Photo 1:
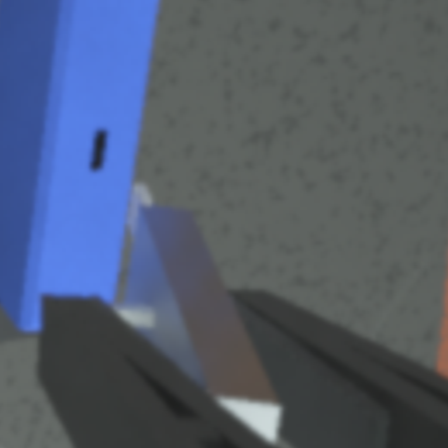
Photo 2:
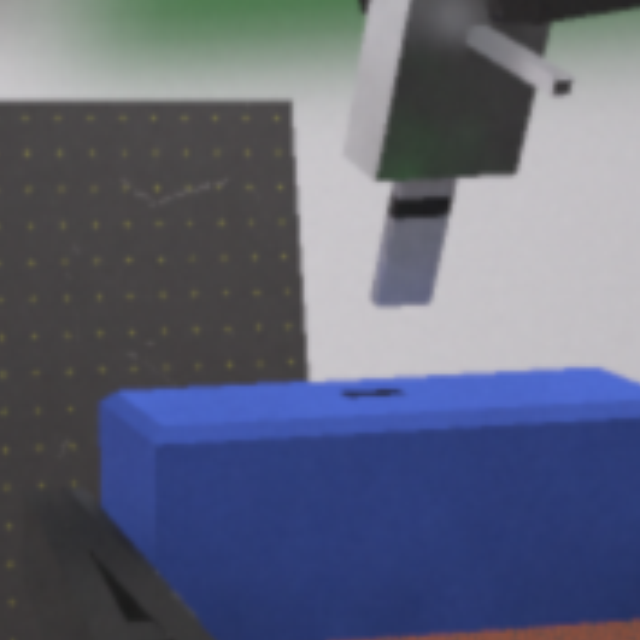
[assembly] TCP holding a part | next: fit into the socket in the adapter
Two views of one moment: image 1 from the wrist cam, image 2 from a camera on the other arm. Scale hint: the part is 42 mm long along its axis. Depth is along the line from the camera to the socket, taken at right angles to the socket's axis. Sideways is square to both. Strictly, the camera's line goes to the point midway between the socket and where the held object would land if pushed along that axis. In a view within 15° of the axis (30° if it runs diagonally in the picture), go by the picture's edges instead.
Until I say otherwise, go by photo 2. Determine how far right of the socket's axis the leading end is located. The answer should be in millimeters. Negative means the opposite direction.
1.8
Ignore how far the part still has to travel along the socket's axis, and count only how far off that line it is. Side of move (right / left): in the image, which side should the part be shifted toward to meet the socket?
Left
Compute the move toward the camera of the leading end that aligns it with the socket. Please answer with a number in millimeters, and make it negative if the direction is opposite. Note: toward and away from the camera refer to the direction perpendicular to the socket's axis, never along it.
2.5
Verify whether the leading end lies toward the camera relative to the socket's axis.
no
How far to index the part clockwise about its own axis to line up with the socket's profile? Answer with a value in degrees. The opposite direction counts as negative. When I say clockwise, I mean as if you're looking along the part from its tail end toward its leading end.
0
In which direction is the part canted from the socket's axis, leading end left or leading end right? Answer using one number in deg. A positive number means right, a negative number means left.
-9
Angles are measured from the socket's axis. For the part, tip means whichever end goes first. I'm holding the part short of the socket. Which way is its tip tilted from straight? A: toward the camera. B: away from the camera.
B
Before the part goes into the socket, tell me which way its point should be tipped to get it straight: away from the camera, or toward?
Toward
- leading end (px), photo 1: [136, 204]
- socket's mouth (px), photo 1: [98, 150]
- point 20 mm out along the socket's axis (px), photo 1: [200, 246]
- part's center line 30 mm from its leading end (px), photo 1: [198, 370]
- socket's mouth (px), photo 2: [372, 393]
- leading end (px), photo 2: [400, 302]
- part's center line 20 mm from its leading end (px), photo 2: [450, 54]
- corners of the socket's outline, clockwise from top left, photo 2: [337, 392], [397, 388], [409, 394], [347, 397]
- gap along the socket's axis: 6.5 mm
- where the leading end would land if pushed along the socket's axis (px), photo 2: [399, 386]
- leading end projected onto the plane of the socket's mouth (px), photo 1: [106, 174]
